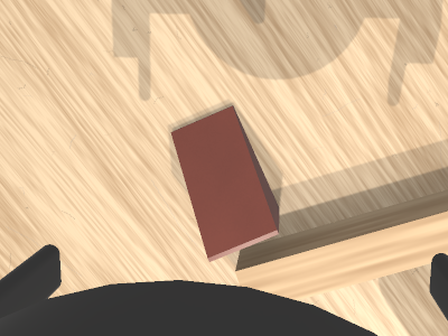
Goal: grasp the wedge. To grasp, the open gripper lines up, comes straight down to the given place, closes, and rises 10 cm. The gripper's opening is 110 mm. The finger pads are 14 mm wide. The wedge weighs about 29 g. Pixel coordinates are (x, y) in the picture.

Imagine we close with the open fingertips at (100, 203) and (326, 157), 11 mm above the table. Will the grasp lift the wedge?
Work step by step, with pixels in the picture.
Way in: clear.
The fingers overlap it by 11 mm from their tips.
Width at the pads: 34 mm
Once gripped, the pads press on it about 10° from head-on.
Weight: about 29 g
Center of mass: (230, 191), 7 mm horizontally from the middle of where it's gripped
The pads can hold that.
Answer: Yes.
